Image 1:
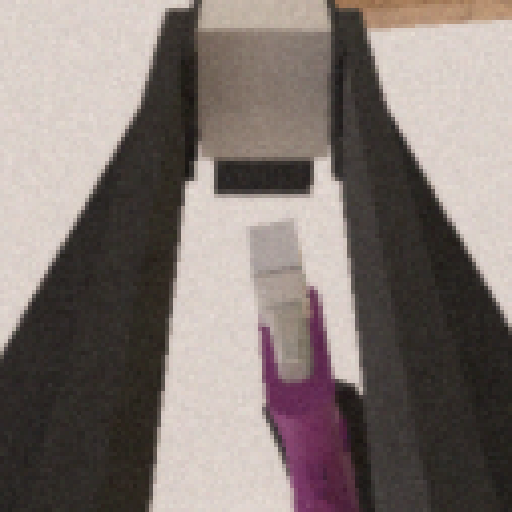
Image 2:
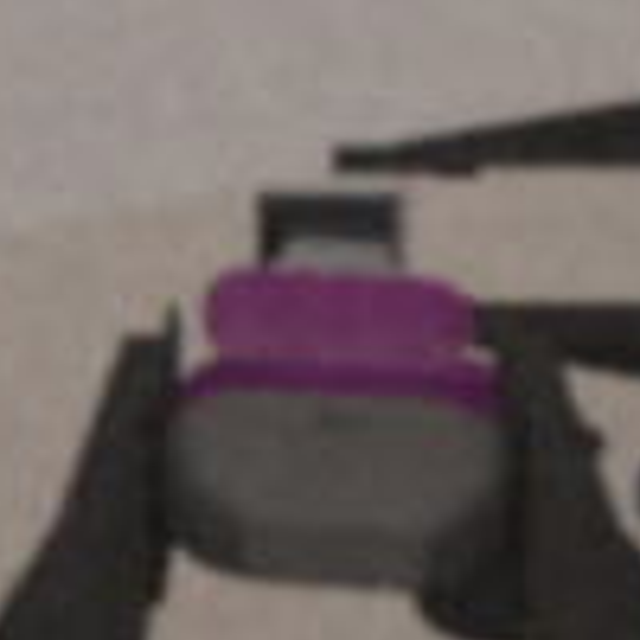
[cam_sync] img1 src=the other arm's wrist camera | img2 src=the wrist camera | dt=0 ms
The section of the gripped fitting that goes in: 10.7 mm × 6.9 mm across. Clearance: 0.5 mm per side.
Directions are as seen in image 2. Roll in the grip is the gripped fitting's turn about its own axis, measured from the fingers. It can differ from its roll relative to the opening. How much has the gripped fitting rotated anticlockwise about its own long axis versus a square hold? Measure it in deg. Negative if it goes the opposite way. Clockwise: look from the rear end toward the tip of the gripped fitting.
-3
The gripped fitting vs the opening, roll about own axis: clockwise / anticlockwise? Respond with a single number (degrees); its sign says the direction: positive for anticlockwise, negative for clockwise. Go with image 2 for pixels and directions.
-3
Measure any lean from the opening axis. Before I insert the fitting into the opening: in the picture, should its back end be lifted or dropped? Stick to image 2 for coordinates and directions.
Lifted
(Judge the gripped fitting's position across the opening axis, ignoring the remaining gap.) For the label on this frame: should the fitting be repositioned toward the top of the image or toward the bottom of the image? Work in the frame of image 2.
Top
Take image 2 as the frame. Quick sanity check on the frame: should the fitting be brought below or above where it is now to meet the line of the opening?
Above
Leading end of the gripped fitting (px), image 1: (273, 245)
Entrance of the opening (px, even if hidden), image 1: (263, 158)
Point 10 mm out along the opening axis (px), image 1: (263, 221)
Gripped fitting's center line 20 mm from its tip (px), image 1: (297, 360)
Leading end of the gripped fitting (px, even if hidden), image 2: (336, 272)
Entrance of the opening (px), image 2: (326, 248)
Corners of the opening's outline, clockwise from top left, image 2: (274, 213), (379, 213), (379, 284), (274, 283)
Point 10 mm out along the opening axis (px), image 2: (324, 256)
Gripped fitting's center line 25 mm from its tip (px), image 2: (336, 348)
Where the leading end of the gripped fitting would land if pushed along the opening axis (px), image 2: (338, 260)
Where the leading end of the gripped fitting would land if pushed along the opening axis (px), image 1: (273, 164)
